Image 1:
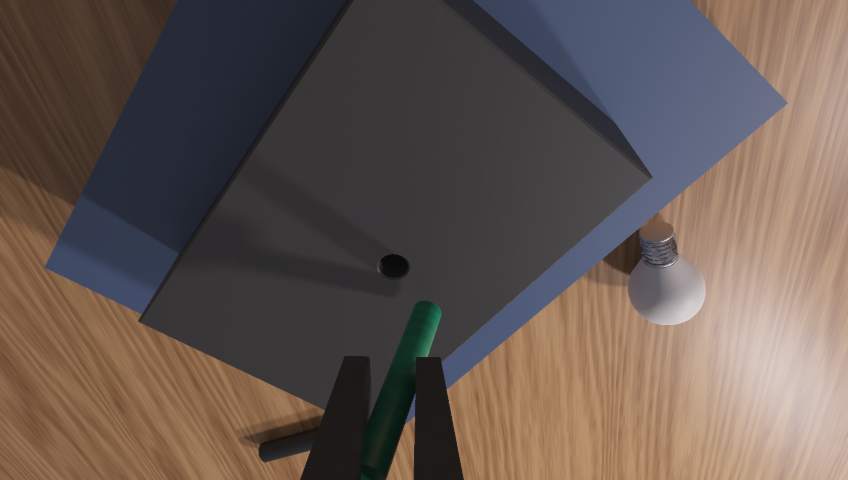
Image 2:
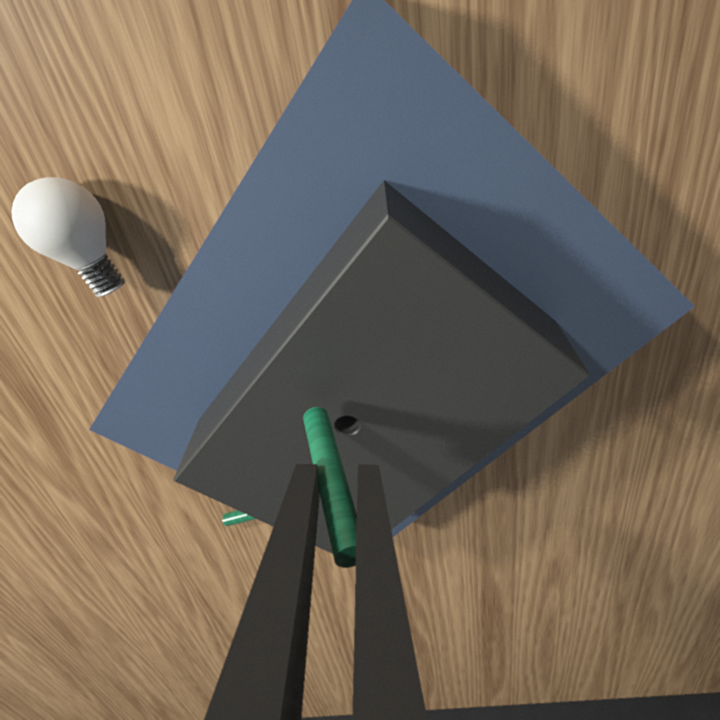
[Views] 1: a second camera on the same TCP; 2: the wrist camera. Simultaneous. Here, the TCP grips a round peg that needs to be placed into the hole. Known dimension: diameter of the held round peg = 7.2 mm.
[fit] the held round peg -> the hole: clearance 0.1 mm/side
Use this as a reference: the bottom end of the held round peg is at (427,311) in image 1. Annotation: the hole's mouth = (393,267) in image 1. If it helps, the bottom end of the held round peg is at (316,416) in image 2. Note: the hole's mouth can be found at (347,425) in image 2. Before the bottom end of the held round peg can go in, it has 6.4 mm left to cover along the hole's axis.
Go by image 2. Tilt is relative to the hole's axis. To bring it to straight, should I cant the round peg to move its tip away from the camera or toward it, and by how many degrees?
Tip toward the camera, 2°
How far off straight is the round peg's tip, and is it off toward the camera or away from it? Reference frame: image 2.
2°, away from the camera
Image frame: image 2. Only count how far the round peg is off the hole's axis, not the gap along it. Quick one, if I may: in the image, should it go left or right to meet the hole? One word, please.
right
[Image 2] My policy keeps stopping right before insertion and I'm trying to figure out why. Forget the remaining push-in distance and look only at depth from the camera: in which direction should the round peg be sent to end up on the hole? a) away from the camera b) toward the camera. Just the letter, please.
a
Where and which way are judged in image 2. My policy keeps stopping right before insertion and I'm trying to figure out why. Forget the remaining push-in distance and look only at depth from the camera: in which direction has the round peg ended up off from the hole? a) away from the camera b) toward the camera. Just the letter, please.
b
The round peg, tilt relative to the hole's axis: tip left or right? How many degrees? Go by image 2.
14° left
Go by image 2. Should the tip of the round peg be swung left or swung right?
It should be swung right.
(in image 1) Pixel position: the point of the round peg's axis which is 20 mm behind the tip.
(405,370)
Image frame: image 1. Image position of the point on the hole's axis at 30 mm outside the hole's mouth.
(386,354)
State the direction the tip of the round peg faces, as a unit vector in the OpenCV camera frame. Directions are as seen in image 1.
[0.24, -0.56, 0.79]
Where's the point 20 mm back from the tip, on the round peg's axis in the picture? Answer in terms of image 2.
(328,466)
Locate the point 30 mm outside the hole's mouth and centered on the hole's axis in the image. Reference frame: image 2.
(343,503)
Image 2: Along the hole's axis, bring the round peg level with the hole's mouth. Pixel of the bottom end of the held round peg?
(317,402)
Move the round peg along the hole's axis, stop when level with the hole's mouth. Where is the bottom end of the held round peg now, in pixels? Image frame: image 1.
(427,295)
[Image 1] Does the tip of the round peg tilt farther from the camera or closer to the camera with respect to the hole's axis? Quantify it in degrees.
1° closer
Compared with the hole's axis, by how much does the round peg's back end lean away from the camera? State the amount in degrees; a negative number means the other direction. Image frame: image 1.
1
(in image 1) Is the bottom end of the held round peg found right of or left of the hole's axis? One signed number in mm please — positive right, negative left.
9
